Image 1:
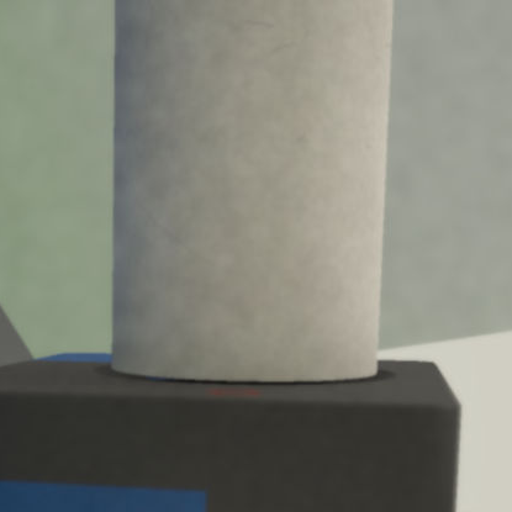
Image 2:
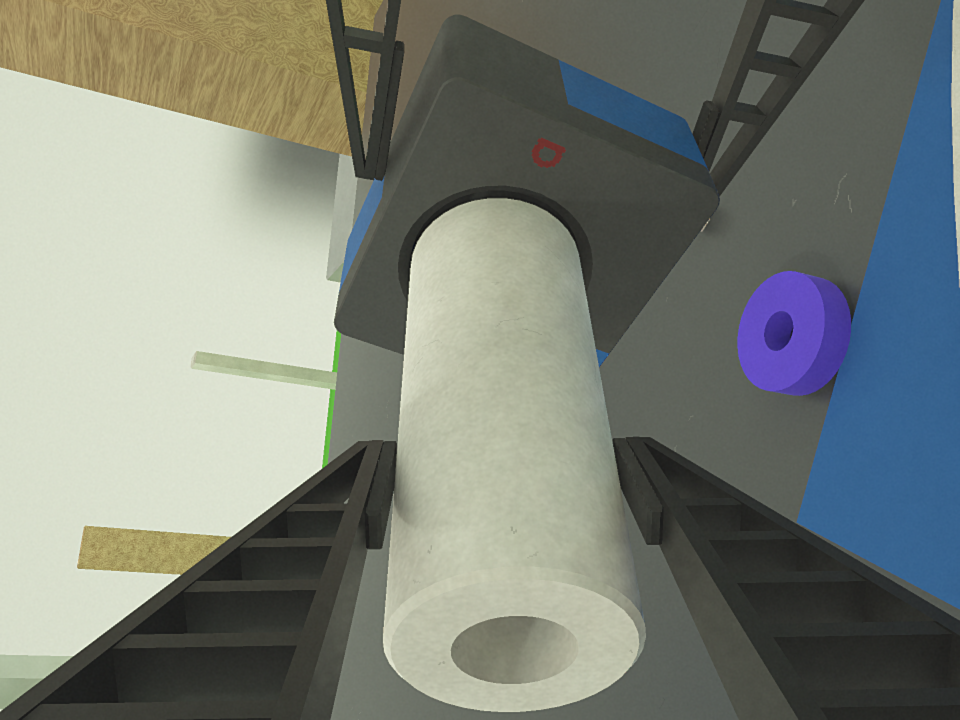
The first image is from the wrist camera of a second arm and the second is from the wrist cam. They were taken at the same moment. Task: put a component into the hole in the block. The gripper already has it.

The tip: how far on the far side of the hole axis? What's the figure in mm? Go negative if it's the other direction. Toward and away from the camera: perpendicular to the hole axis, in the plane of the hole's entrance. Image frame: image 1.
-0.1

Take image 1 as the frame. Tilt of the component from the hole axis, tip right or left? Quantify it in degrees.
0°

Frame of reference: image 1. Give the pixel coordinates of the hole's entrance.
(242, 371)

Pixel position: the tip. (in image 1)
(242, 369)

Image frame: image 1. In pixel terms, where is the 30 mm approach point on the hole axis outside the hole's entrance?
(249, 74)

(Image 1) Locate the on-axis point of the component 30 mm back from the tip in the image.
(250, 72)

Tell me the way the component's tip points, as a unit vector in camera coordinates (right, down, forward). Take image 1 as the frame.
[-0.01, 0.99, 0.15]

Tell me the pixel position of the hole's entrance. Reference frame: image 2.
(495, 271)

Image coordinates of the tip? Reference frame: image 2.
(495, 271)

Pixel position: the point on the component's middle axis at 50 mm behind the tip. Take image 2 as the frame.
(507, 514)

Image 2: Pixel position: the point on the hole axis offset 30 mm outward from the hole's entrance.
(502, 398)

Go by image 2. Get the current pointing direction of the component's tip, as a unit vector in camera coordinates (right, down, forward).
[-0.02, -0.66, 0.75]

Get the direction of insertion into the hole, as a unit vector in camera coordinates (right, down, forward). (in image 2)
[-0.02, -0.66, 0.75]

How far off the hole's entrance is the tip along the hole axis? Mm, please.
0.2 mm

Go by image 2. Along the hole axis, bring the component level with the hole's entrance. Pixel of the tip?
(495, 271)

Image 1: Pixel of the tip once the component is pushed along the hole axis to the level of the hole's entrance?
(242, 371)
